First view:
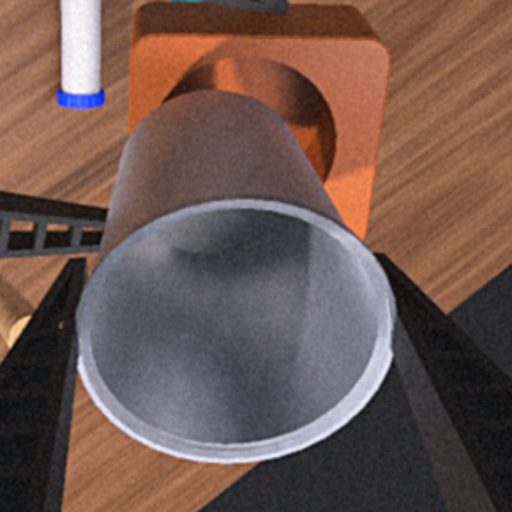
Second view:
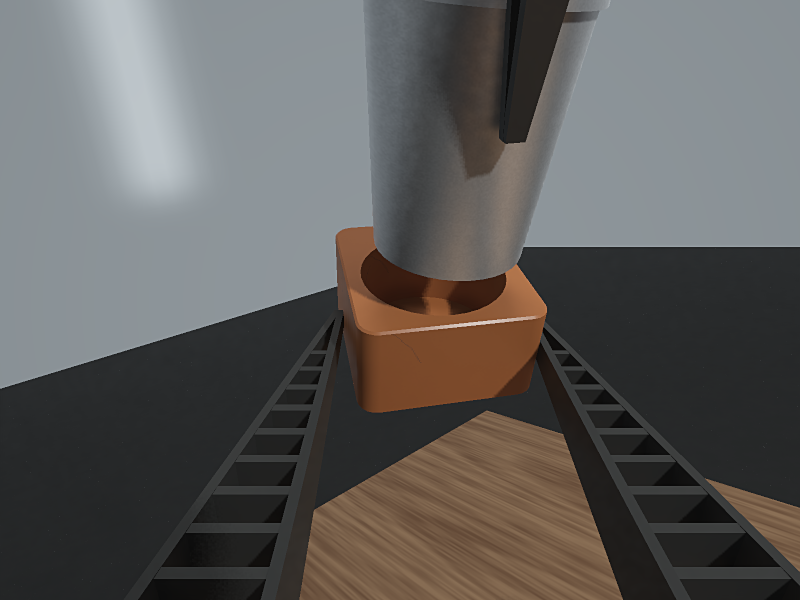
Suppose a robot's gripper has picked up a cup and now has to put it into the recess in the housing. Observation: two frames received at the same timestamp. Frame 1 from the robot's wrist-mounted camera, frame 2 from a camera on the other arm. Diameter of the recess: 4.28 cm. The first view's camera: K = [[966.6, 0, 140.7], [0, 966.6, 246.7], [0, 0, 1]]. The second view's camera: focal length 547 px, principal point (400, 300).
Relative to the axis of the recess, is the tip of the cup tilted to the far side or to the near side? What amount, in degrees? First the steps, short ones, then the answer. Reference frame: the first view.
If it were straight, the cup would be seen about 24° from end-on
It's seen about 26° from end-on
Its rear end leans 26 - 24 = 2° to the far side, so its tip points to the near side
Answer: near side, 2°
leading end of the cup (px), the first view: (210, 176)
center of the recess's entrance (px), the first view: (242, 148)
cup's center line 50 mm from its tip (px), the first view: (229, 306)
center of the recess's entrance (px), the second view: (433, 271)
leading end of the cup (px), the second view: (447, 241)
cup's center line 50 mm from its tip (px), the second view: (474, 37)
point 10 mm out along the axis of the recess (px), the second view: (435, 241)
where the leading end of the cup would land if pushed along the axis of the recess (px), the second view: (442, 286)
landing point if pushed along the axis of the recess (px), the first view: (206, 150)
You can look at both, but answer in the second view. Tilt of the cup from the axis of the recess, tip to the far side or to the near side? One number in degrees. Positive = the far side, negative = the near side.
-1
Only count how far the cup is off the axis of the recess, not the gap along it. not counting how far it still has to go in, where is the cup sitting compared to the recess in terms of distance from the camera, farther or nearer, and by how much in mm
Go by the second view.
nearer, 7.4 mm
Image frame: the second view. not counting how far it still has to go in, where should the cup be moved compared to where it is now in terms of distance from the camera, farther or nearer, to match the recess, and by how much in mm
farther, 7.4 mm
